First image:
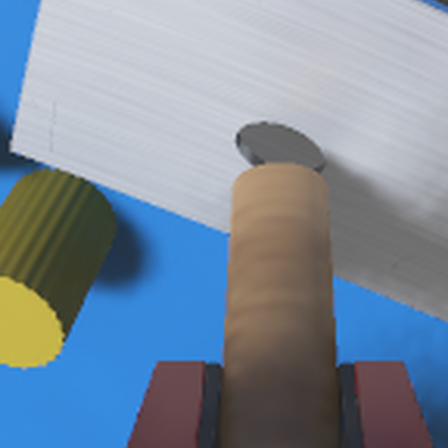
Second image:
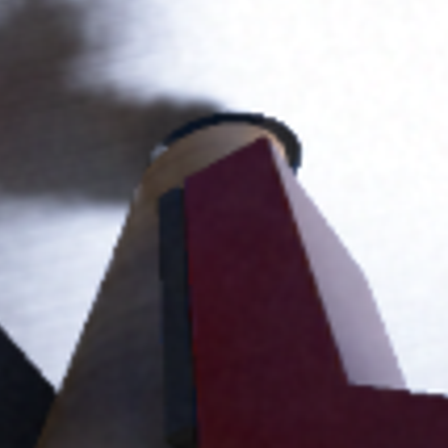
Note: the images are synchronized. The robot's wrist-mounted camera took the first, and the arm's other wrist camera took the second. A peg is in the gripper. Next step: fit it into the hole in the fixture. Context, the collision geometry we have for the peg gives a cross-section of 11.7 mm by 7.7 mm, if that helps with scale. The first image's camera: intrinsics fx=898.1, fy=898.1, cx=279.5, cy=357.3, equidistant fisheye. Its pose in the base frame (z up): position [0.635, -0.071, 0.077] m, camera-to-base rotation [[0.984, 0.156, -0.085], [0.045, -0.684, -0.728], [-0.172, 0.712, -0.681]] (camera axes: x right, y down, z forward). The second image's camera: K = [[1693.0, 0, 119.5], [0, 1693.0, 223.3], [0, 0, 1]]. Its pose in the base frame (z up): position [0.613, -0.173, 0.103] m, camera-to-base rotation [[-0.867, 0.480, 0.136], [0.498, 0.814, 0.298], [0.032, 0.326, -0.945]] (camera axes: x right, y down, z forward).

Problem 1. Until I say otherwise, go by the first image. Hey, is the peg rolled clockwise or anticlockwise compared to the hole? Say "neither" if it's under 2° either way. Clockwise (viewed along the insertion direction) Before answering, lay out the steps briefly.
Across its tip, its midline runs from x=236, y=185 to x=323, y=185
Matched to the hole, that would run from x=238, y=174 to x=320, y=197
So it's rolled about 20° anticlockwise
Answer: anticlockwise
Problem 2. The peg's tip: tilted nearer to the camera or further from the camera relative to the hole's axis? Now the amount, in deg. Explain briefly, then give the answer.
If it were straight, the peg would be seen about 37° from end-on
It's seen about 39° from end-on
Its tail end leans 39 - 37 = 2° further from the camera, so its tip points nearer to the camera
Answer: nearer, 2°
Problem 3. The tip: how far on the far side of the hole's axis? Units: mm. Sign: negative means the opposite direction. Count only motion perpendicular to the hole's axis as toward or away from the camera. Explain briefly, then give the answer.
The first image: tip at x=280, y=185, hole at x=280, y=151
The second image: tip at x=211, y=180, hole at x=224, y=164
Let g be the gap along the axis, d the offset away from the first image's camera, and s the offset to the right in the first image
s ≈ 1.2 mm
In the first image it looks 4.0 mm out along the axis: 0.57 g + 0.82 d - 0.01 s = 4.0
In the second image it looks 0.8 mm out along the axis: 0.31 g - 0.95 d + 0.01 s = 0.8
Solving: g = 5.6 mm, d = 1.0 mm
Answer: 1.0
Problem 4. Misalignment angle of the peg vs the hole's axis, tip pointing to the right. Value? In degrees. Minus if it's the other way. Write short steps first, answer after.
Tip at x=280, y=185
30 mm back along its center line: x=280, y=375
If it were straight, that would be at x=227, y=360
The difference has a component of 54.6 px to the right
At about 10.08 px/mm, that's 54.6 / 10.08 = 5.4 mm
Its tail end leans asin(5.4 / 30) = 10° that way, so its tip points to the left
Answer: -10
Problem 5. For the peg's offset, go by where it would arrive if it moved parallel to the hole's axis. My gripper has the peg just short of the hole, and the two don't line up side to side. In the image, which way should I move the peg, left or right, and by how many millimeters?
Left, 1.2 mm
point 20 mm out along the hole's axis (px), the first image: x=249, y=249
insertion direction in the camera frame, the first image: [0.17, -0.71, 0.68]
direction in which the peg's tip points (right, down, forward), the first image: [0.00, -0.76, 0.65]
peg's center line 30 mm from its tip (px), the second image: x=159, y=364
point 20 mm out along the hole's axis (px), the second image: x=252, y=256
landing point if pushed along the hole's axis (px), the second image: x=204, y=157
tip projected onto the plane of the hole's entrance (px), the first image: x=287, y=160
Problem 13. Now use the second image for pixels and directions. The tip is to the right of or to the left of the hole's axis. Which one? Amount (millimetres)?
left, 1.3 mm
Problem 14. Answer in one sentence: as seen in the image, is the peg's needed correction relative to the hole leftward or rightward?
Its needed correction is rightward.
